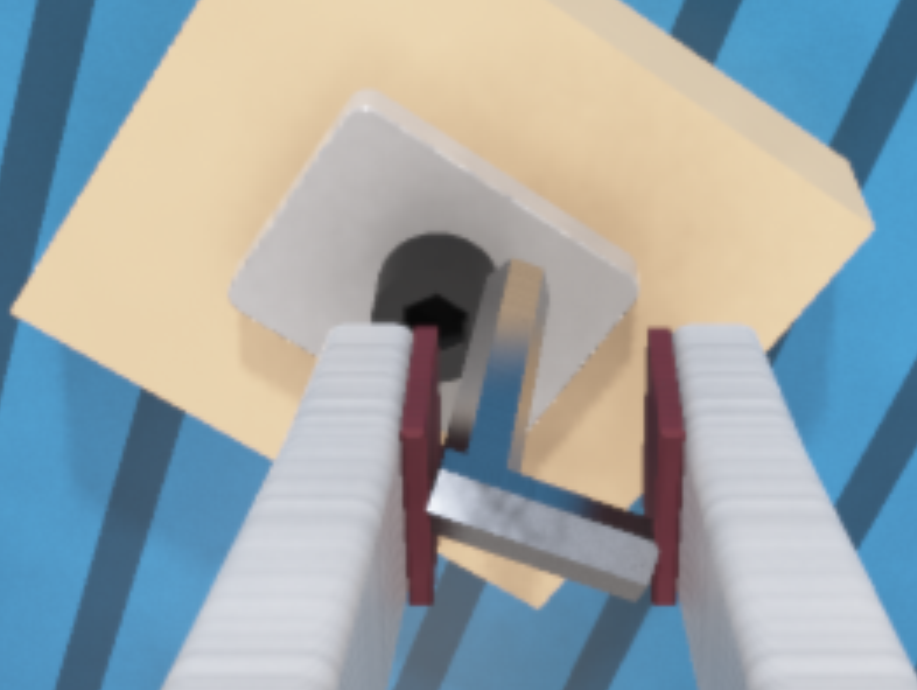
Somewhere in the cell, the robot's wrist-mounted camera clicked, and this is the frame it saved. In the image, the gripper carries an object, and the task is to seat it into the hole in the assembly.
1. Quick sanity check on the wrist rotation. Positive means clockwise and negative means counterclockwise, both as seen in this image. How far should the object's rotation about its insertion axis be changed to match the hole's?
16°
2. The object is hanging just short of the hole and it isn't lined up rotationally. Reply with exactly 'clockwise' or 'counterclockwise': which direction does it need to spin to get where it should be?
clockwise
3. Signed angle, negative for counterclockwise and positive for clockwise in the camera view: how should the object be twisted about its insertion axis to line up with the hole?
16°
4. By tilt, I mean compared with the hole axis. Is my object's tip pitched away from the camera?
Yes.
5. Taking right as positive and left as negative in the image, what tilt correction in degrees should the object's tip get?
-4°
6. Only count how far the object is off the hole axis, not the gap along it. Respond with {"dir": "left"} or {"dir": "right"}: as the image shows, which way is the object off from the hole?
{"dir": "right"}
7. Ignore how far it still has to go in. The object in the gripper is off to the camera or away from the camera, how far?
To the camera, 9.3 mm.
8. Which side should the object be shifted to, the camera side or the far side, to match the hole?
The far side, 9.3 mm.
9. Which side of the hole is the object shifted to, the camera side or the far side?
The camera side, 9.3 mm.
